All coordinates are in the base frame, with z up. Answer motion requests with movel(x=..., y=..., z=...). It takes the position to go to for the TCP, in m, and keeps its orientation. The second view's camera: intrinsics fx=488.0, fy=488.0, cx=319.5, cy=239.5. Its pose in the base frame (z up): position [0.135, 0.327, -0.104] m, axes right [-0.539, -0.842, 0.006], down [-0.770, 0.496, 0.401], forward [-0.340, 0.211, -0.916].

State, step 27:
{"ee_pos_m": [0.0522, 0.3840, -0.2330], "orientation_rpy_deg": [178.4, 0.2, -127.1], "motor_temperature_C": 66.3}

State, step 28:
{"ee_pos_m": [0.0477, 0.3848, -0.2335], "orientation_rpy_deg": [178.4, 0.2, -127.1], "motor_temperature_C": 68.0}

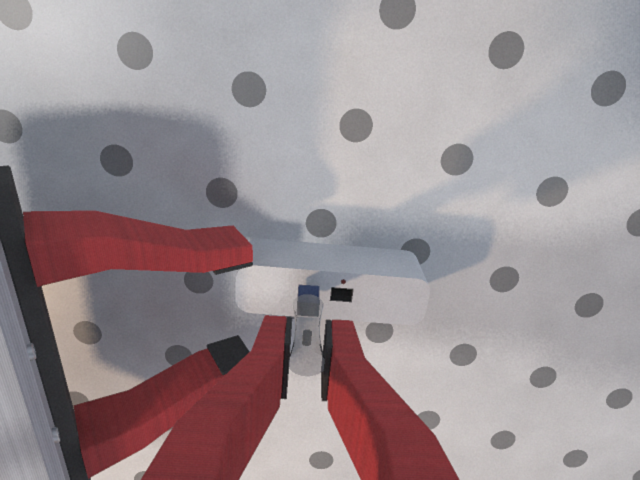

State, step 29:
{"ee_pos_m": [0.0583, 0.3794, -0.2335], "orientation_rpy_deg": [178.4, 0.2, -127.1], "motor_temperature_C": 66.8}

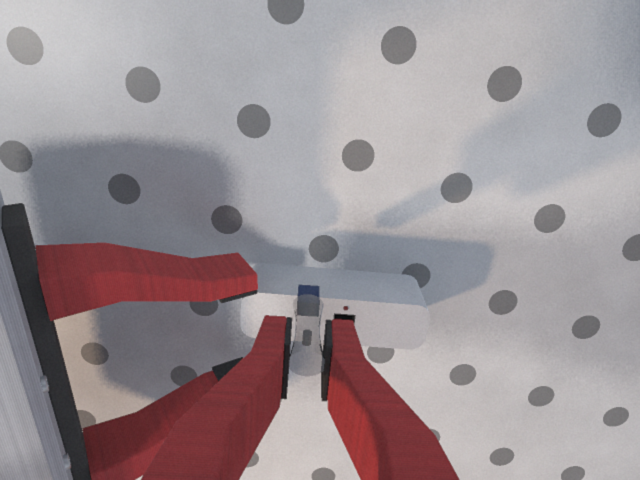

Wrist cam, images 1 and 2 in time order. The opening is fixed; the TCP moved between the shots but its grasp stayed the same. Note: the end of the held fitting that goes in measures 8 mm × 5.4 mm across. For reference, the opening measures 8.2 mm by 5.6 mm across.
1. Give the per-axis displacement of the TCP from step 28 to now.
[0.0106, -0.0054, 0.0000]

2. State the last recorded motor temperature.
66.8 C

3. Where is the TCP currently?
[0.0583, 0.3794, -0.2335]
